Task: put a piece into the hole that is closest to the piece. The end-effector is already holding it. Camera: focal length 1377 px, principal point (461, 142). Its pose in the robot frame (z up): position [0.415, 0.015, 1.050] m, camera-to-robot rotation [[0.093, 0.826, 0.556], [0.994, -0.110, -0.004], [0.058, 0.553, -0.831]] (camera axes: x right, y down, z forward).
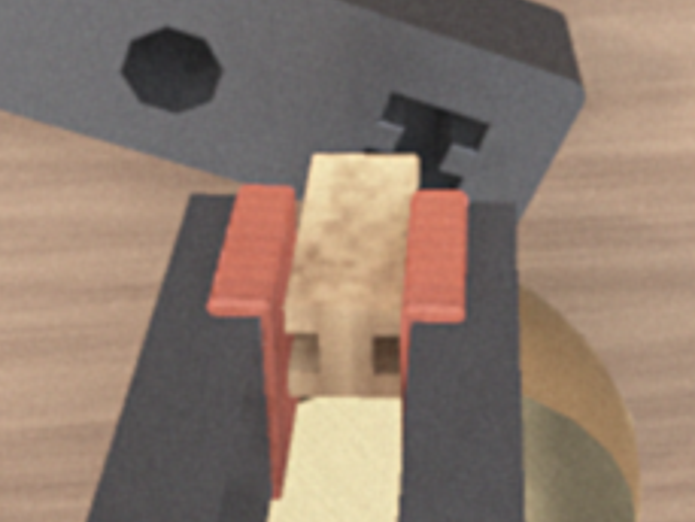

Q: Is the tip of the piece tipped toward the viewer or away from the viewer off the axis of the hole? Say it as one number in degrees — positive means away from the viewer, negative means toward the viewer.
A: +1

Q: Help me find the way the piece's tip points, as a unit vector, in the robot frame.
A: [0.02, 0.07, -1.00]

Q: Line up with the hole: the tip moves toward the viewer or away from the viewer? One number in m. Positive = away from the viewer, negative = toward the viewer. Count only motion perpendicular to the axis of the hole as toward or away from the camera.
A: +0.0006

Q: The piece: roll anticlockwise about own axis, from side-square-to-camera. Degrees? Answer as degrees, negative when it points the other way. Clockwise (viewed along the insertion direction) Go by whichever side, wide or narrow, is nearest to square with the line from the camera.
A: +7

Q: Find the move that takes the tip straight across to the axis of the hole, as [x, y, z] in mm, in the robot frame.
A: [1.3, 7.0, 0.0]

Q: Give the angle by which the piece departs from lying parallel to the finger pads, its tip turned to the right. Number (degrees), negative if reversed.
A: 0

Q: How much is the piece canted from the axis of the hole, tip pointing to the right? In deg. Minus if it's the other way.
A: +4

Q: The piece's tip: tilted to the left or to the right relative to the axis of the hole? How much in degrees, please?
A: right, 4°

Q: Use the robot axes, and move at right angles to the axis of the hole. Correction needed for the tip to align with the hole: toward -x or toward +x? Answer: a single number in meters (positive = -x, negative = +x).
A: -0.0013

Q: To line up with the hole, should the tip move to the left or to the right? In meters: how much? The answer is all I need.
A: right, 0.0071 m

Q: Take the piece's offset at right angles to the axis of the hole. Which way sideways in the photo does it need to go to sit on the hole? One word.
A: right

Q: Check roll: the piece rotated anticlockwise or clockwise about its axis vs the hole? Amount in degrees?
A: anticlockwise, 22°

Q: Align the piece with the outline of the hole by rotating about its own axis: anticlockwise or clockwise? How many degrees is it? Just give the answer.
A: clockwise, 22°

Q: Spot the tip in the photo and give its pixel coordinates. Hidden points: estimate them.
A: (366, 197)

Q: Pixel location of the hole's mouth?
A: (422, 150)

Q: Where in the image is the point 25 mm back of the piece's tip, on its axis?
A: (348, 332)

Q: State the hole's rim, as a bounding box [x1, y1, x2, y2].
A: [358, 95, 486, 203]

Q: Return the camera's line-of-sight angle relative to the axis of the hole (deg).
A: 34°

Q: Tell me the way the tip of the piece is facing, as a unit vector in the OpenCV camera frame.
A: [0.02, -0.54, 0.84]

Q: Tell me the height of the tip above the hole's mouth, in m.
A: 0.0108 m

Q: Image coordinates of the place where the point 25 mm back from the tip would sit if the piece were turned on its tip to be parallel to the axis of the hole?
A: (366, 335)

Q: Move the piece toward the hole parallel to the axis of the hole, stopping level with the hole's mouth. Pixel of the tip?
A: (366, 148)

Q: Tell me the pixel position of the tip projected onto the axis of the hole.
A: (425, 200)
